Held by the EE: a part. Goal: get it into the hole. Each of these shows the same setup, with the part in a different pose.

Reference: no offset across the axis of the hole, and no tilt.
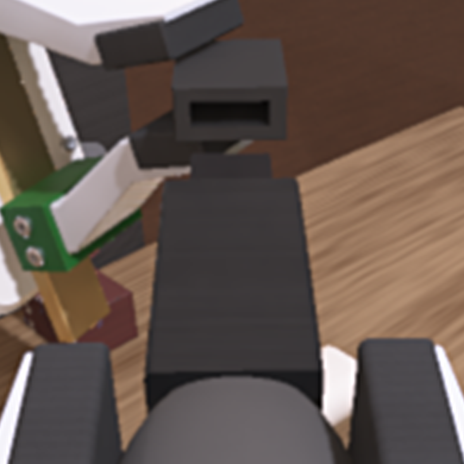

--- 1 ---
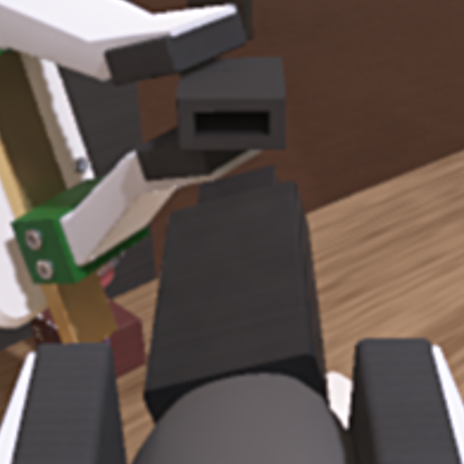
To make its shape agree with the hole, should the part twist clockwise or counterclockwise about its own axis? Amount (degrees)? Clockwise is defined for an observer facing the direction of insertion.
Clockwise, 16 degrees
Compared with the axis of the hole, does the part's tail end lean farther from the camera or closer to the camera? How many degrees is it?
0 degrees
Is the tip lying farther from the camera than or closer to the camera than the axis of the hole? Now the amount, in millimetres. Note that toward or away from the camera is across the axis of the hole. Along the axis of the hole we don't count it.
0 mm
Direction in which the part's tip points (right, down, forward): [0.01, -0.66, 0.76]
